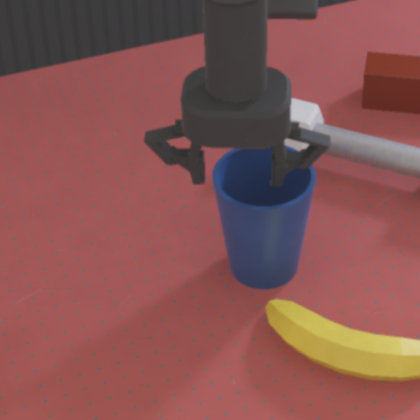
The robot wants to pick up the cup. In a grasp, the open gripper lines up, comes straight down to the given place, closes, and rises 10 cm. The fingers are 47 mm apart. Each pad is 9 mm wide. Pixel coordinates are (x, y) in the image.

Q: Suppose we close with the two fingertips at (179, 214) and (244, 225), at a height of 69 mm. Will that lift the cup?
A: No
